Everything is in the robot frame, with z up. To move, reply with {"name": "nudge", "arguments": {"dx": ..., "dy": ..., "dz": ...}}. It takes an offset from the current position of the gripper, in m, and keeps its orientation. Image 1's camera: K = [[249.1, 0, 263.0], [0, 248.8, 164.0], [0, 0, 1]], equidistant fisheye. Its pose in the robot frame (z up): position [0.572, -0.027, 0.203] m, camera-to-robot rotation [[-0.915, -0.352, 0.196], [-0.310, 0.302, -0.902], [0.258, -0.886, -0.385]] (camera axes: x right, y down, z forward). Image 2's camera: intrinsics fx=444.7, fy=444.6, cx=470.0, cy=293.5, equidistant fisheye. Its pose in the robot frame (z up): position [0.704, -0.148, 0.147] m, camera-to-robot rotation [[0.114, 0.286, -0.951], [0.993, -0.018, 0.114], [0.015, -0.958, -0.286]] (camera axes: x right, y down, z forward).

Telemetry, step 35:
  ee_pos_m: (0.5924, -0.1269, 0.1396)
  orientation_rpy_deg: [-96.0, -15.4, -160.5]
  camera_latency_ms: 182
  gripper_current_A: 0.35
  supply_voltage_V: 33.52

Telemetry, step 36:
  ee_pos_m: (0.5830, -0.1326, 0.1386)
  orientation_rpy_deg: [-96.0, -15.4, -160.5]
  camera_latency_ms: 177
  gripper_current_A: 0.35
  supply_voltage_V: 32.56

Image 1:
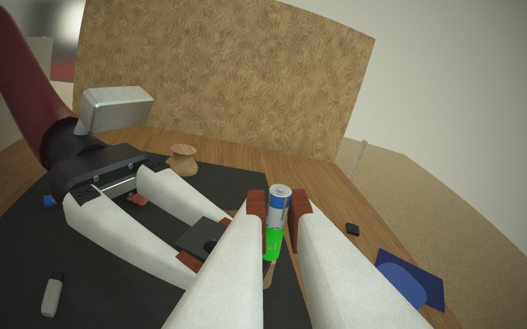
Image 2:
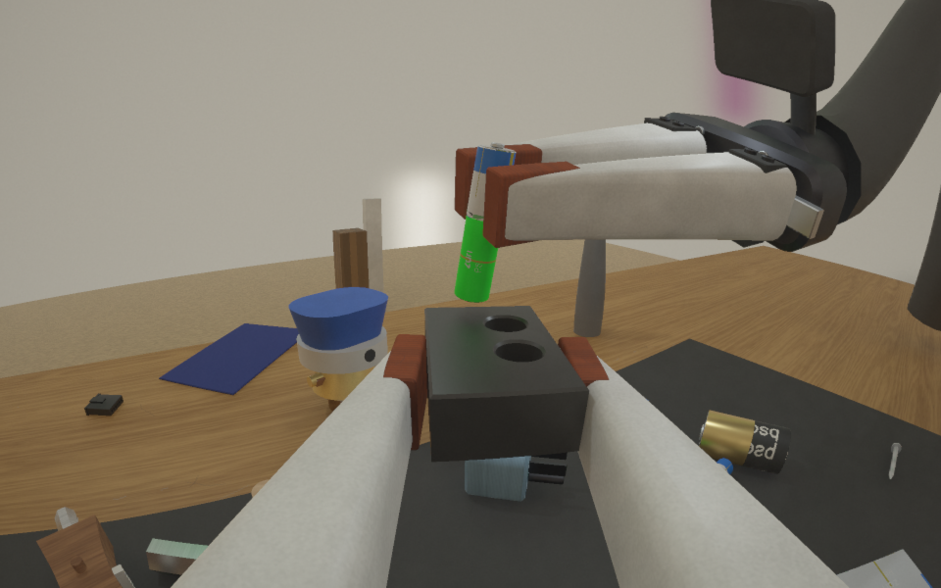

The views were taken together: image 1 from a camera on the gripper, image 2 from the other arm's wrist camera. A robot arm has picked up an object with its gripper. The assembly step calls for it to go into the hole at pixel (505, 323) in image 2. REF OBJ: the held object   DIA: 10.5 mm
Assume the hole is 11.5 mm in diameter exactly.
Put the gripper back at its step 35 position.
{"name": "nudge", "arguments": {"dx": 0.0094, "dy": 0.0057, "dz": 0.0010}}
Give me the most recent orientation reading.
[-96.0, -15.4, -160.5]
